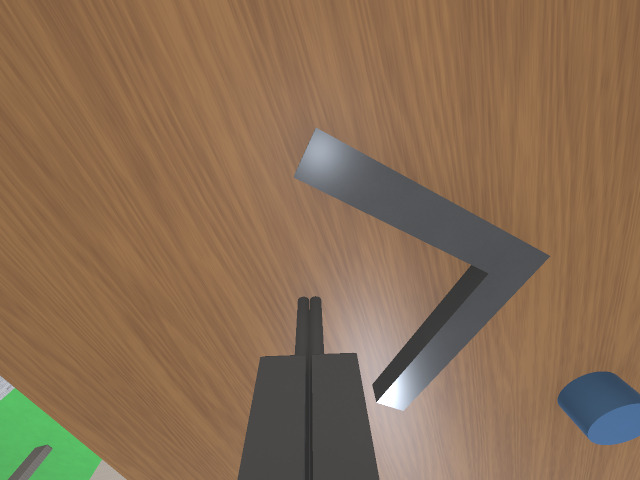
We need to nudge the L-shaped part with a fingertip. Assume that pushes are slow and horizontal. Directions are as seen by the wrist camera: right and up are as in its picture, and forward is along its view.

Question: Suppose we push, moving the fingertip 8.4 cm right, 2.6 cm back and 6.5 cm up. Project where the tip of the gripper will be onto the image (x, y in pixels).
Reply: [524, 150]

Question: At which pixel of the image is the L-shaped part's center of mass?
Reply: [431, 281]

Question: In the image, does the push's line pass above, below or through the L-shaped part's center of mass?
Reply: Above it

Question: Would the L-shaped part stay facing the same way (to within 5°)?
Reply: No
